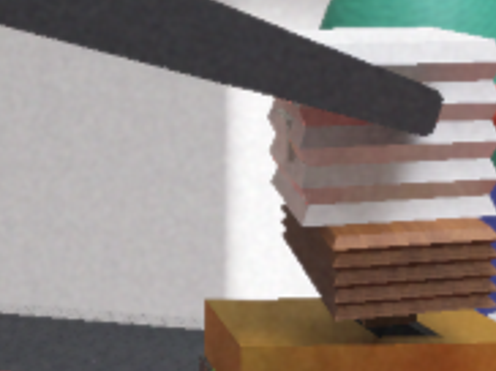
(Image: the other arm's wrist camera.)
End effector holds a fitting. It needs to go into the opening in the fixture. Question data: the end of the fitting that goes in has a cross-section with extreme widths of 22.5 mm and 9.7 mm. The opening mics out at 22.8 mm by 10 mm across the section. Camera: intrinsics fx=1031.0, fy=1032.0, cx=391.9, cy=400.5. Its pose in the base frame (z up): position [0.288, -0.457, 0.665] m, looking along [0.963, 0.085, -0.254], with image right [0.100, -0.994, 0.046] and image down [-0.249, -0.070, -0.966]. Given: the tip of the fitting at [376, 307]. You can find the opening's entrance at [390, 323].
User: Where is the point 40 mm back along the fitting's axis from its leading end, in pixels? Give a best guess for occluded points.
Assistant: [375, 87]
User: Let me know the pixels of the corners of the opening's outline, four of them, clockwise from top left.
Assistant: [349, 313], [398, 312], [436, 335], [382, 336]
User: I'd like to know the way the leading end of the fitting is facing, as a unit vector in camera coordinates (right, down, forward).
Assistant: [0.00, 0.92, 0.39]
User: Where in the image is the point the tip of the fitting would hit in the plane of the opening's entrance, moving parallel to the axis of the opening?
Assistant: [376, 321]
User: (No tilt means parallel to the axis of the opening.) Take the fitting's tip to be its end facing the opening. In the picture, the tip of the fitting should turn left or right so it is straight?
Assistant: left
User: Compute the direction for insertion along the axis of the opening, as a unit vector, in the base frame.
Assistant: [0.00, 0.00, -1.00]
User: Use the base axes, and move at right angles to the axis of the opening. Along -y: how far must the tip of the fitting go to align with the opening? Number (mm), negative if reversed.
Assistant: 3.0
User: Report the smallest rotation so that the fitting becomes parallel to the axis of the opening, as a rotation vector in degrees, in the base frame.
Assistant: [2, 9, 0]
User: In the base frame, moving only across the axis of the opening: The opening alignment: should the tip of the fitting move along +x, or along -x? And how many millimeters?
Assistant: Hard to tell from this view: somewhere between 6.0 mm -x and 5.0 mm +x. A closer look or another angle would help.
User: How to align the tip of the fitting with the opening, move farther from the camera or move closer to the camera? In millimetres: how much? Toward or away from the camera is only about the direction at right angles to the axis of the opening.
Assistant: Hard to tell from this view: somewhere between 11.0 mm closer and 1.0 mm farther. I'd look again from closer, or from another side.
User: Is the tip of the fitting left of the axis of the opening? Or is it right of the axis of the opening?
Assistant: left
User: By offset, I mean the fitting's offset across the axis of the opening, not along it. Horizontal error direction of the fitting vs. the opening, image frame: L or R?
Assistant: L
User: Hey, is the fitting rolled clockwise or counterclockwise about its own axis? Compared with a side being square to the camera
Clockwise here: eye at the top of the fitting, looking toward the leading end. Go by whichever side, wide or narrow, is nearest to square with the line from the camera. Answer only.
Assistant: counterclockwise
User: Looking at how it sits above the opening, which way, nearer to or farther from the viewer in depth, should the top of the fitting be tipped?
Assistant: Away from the viewer
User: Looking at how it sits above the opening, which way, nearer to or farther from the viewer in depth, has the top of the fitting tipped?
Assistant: Toward the viewer
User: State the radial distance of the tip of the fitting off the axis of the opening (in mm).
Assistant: 3.5 mm
